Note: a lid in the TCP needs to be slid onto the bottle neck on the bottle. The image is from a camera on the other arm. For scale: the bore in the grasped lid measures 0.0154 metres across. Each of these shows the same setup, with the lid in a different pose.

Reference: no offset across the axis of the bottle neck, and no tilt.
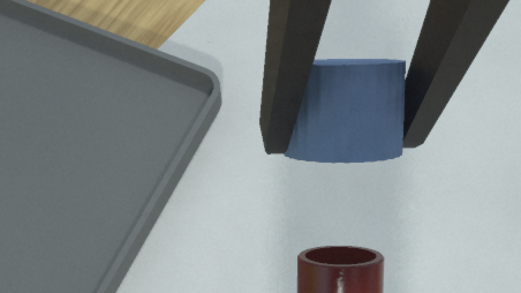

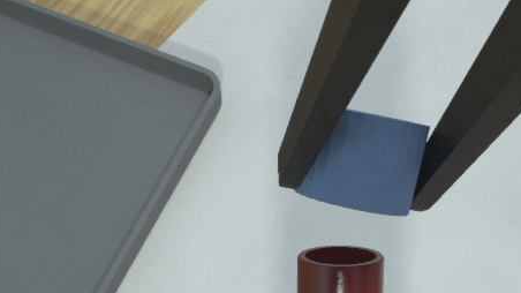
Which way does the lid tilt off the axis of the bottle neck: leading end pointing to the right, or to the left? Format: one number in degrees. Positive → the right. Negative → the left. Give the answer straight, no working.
-12
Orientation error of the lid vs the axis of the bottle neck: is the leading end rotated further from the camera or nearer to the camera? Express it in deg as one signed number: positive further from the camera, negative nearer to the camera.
-5
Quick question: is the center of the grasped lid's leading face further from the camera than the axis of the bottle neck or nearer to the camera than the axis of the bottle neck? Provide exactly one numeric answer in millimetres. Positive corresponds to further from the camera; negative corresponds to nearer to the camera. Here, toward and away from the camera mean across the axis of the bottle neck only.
0
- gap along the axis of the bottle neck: 9 mm

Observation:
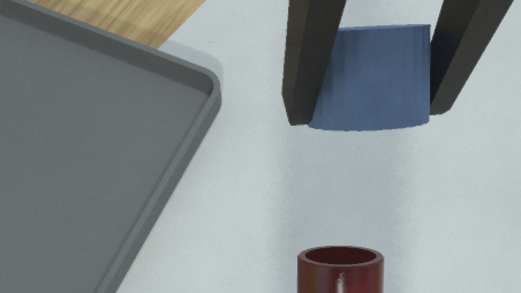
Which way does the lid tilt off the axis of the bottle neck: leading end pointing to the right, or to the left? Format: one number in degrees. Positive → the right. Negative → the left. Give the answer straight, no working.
+2
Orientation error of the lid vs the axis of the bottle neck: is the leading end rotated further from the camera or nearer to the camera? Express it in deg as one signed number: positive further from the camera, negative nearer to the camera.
+1
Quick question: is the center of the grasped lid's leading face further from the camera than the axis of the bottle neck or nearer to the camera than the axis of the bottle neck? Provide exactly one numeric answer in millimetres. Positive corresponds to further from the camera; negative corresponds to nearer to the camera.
-2
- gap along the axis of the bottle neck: 22 mm

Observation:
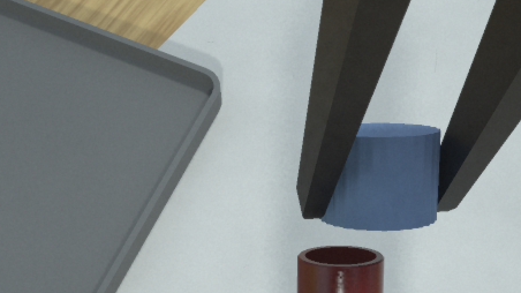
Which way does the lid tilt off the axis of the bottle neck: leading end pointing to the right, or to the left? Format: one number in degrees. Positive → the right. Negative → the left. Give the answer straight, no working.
0
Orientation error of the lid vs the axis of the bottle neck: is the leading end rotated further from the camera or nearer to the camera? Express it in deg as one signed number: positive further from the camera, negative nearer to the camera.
0
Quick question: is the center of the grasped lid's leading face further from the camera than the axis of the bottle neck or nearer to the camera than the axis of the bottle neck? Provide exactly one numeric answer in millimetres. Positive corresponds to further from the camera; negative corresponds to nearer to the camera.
+1
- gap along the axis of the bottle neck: 6 mm

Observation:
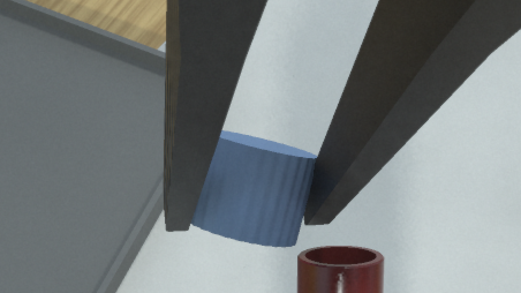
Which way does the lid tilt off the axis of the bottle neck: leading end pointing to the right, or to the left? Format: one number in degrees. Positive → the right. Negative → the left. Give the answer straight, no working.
-14
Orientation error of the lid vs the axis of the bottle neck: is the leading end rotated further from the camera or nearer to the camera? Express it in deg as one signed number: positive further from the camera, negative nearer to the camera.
-3
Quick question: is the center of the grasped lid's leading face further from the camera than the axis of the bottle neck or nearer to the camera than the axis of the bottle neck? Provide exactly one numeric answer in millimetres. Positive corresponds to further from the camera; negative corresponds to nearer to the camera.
-2
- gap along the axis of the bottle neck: 5 mm

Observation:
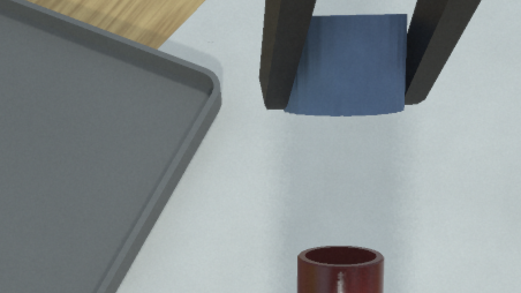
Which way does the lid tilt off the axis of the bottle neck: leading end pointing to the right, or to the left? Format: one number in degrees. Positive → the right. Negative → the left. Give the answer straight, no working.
0
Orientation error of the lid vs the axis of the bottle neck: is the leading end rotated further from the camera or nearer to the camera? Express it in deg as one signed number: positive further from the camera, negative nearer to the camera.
0
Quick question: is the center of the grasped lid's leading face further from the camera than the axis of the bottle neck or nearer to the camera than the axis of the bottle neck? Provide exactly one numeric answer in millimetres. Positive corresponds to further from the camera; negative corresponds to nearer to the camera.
0
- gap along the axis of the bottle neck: 24 mm

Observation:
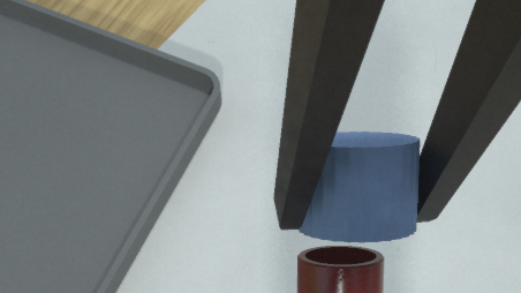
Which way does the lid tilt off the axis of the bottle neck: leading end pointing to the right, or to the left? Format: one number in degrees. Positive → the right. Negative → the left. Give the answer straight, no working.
0
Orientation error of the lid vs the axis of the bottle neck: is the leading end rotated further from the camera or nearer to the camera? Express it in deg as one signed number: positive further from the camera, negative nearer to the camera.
0
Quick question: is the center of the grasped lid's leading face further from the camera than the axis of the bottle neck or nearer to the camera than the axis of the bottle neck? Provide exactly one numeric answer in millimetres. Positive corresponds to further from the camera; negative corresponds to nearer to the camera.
-3
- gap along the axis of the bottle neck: 5 mm

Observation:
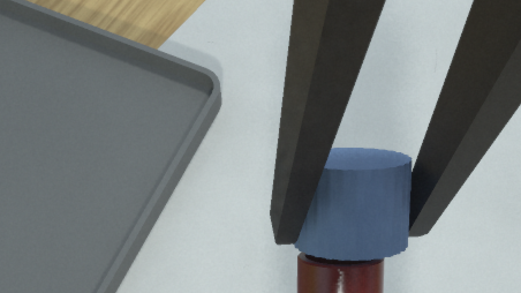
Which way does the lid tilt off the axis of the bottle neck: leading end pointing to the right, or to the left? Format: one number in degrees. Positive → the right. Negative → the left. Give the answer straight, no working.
0
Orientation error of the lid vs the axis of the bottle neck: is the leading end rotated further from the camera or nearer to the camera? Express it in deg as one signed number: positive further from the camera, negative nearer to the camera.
+2
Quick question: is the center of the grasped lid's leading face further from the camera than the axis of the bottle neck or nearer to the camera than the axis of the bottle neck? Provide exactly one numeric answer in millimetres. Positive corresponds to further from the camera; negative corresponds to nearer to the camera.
+2
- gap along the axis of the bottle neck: 2 mm
